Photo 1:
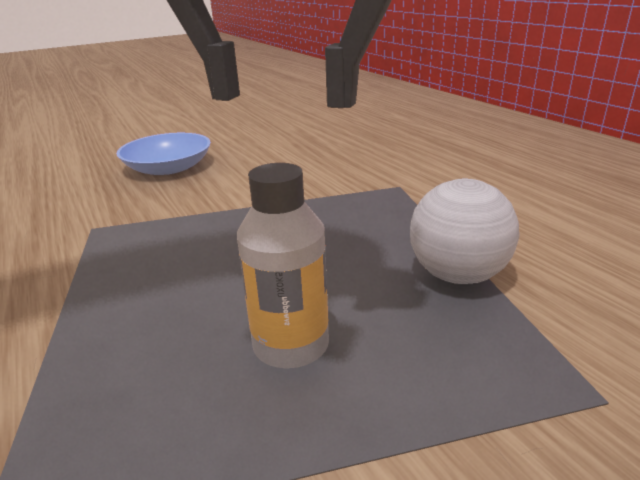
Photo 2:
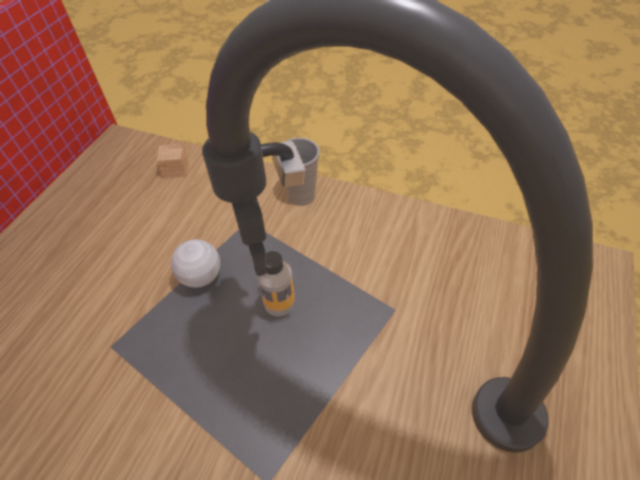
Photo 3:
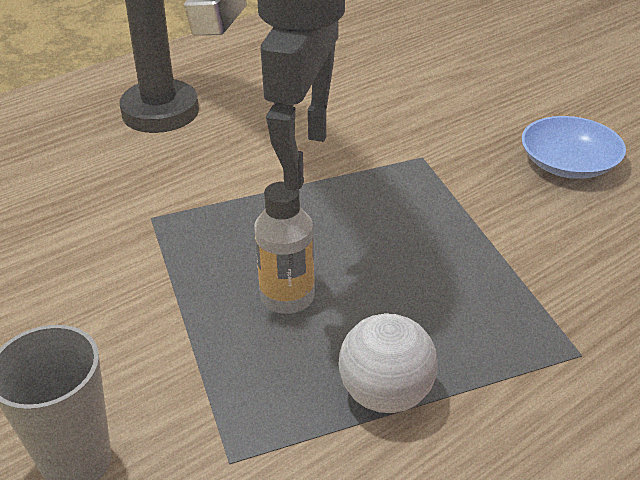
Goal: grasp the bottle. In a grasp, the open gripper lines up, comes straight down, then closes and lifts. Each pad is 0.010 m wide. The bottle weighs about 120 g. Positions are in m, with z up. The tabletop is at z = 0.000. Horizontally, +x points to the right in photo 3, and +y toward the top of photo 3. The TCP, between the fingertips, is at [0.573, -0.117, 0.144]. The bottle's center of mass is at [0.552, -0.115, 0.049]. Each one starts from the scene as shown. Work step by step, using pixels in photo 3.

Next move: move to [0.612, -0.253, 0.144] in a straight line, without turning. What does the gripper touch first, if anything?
Path of the gripper's tip: [306, 160] to [364, 281]
Height above the table: 0.144 m to 0.144 m
Nothing is in the way.
Answer: Nothing

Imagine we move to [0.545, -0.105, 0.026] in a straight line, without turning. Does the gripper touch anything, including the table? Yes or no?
Path of the gripper's tip: [306, 160] to [278, 264]
Height above the table: 0.144 m to 0.026 m
After 0.064 m, a finger hits the bottle at [274, 237].
Answer: Yes
